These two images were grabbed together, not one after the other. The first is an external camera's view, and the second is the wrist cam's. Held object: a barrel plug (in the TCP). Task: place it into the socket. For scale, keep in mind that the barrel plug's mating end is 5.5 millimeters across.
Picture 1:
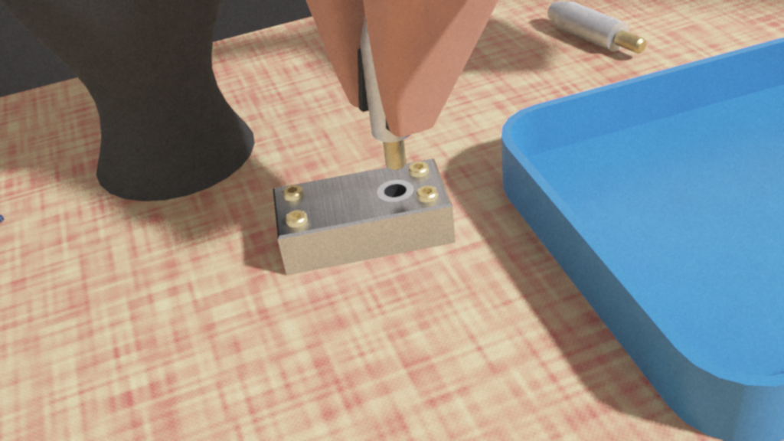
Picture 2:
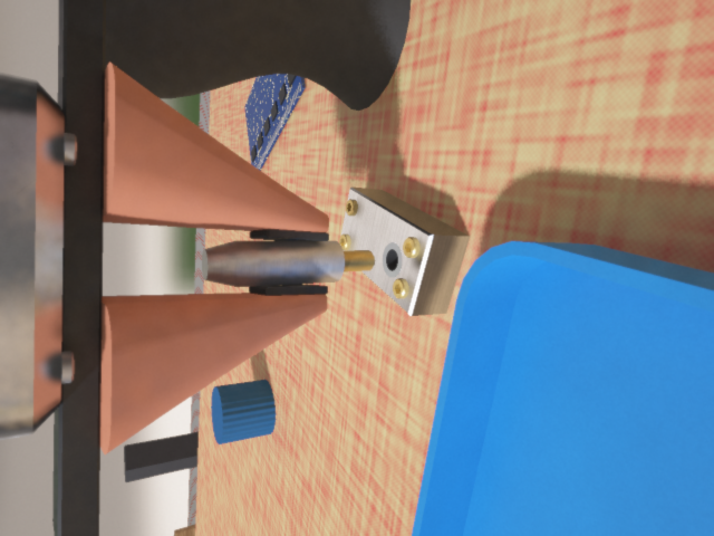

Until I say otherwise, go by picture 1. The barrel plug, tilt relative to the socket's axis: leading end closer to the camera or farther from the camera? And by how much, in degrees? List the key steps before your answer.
Leading end at (396, 165)
10 mm back along its center line: (392, 133)
If it were straight, that would be at (392, 133)
The difference has a component of 0.4 px closer to the camera
At about 2.09 px/mm, that's 0.4 / 2.09 = 0.2 mm
Its rear end leans asin(0.2 / 10) = 1° that way, so its leading end points farther from the camera
So: 1° farther
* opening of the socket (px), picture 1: (395, 190)
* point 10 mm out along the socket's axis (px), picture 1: (391, 159)
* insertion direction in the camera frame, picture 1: [0.11, 0.78, 0.61]
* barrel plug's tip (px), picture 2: (371, 260)
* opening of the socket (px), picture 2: (392, 260)
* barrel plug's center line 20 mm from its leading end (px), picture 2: (302, 262)
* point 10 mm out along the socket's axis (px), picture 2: (361, 260)
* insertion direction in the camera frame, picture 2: [0.87, -0.01, 0.49]
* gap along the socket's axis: 7.5 mm
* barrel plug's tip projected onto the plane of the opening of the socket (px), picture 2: (394, 260)
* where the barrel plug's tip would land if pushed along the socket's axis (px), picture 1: (399, 189)

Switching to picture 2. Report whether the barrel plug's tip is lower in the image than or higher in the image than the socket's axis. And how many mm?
0.1 mm lower
